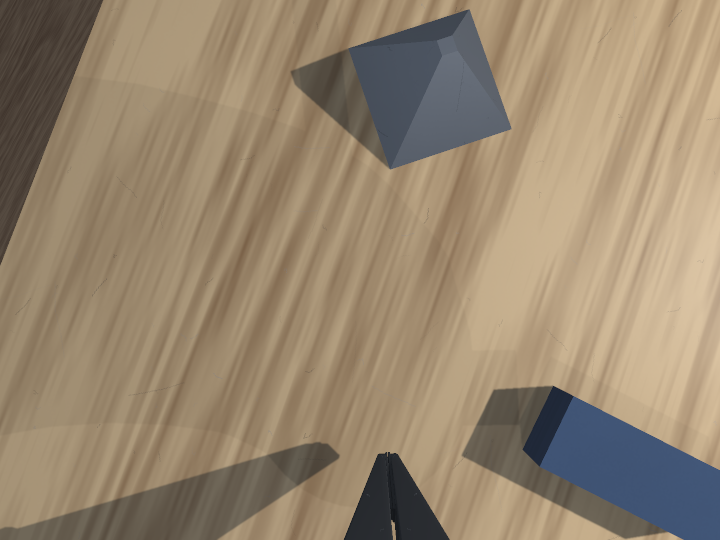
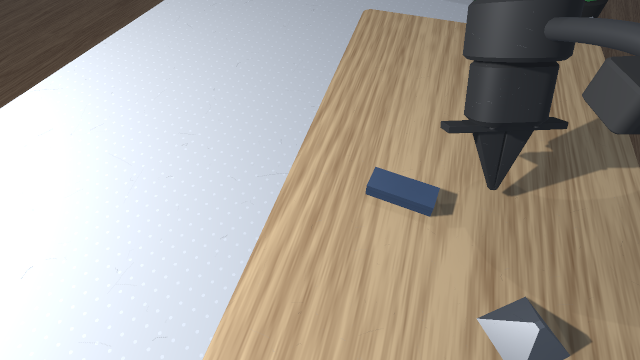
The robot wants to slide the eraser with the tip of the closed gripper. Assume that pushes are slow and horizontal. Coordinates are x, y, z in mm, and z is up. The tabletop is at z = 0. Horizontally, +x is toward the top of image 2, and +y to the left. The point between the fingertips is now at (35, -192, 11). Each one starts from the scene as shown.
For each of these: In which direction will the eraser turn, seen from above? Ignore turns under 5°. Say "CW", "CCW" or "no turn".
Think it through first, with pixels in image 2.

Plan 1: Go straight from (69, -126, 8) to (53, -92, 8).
Center of mass: (401, 191)
Path: (408, 161) to (374, 175)
Looking along the push, its line passes 25 mm right of the center of mass.
Pushing on the right turns it counterclockwise.
Answer: CCW

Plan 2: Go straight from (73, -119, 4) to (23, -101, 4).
Center of mass: (401, 191)
Path: (400, 161) to (387, 204)
Looking along the push, its line passes 9 mm right of the center of mass.
Pushing on the right turns it counterclockwise.
Answer: CCW

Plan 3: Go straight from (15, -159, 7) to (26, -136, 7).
Center of mass: (401, 191)
Path: (458, 209) to (428, 199)
The line of the push goes through the center of mass.
That leaves almost no lever to turn it.
Answer: no turn

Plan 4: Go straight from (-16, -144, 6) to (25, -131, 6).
Center of mass: (401, 191)
Path: (447, 243) to (422, 202)
Looking along the push, its line passes 13 mm right of the center of mass.
Pushing on the right turns it counterclockwise.
Answer: CCW

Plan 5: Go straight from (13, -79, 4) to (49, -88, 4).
Center of mass: (401, 191)
Path: (362, 213) to (370, 181)
Looking along the push, its line passes 29 mm left of the center of mass.
Pushing on the left turns it clockwise.
Answer: CW
